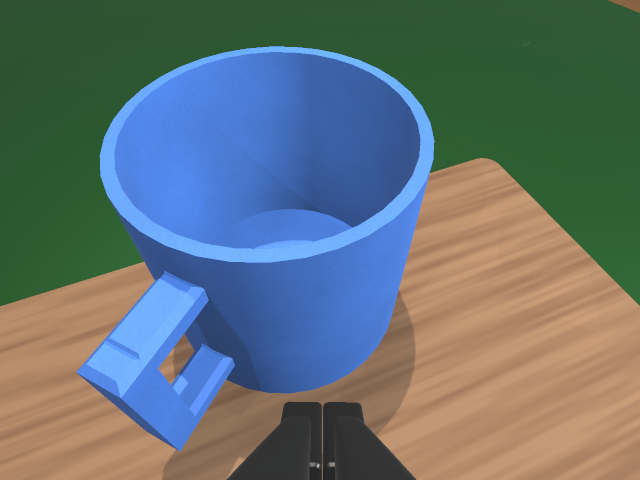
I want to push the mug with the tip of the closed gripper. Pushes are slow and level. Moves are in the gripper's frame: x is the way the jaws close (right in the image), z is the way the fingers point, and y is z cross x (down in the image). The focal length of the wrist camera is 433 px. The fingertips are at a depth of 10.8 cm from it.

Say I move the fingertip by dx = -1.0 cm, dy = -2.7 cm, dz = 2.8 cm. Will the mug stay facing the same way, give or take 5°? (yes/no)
yes

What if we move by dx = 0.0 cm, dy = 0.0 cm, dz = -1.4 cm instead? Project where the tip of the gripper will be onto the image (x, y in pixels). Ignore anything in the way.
[322, 471]

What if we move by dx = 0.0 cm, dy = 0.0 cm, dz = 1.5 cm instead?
[322, 404]

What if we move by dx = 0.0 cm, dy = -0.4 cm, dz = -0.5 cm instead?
[322, 433]

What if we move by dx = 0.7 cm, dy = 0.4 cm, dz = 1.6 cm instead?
[348, 417]
